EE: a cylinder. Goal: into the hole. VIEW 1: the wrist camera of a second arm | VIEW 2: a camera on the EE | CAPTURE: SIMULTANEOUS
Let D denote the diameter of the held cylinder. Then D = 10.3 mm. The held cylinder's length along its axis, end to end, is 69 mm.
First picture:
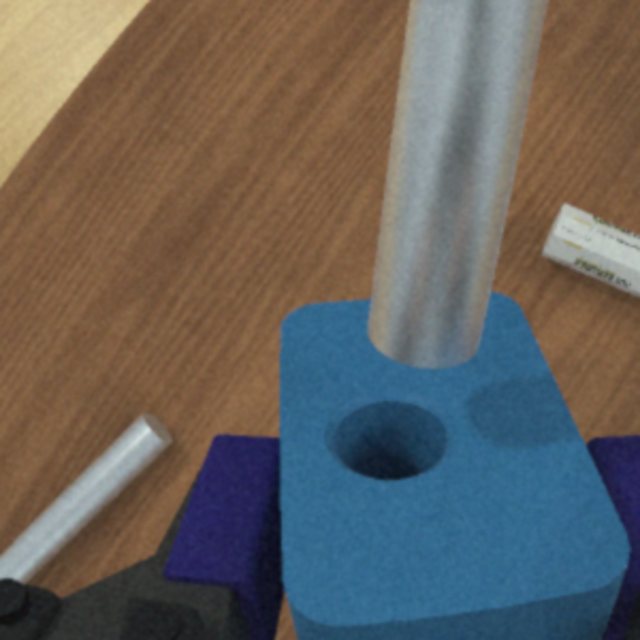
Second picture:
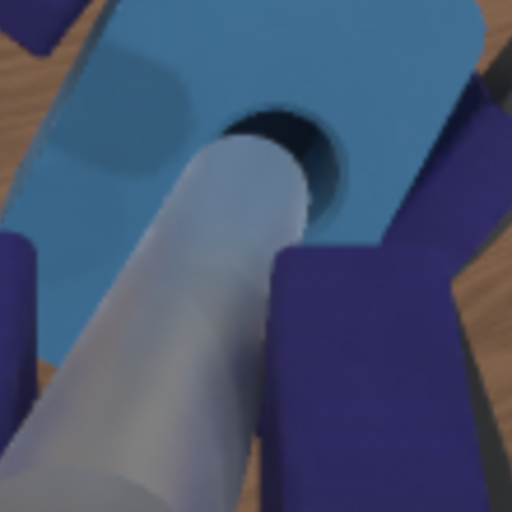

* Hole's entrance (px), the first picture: [390, 432]
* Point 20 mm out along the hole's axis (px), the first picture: [385, 261]
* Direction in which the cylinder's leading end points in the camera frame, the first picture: [-0.15, 0.91, 0.40]
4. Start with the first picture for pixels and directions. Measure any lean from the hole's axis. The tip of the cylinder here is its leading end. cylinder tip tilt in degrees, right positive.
-8
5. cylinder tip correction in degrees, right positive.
8
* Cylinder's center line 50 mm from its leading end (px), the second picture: [149, 421]
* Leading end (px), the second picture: [243, 198]
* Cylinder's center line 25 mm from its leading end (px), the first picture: [468, 66]
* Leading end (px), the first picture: [423, 334]
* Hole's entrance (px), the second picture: [273, 176]
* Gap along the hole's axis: 11.8 mm
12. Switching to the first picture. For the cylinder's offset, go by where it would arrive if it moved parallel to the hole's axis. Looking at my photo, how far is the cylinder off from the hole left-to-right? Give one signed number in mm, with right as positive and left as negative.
+3.3 mm
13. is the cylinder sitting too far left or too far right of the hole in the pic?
too far right
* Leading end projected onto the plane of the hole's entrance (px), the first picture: [423, 427]
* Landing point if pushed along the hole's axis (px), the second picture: [237, 162]
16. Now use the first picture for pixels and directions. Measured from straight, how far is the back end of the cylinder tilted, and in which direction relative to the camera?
2°, away from the camera
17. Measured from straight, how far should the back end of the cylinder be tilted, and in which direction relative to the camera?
2°, toward the camera
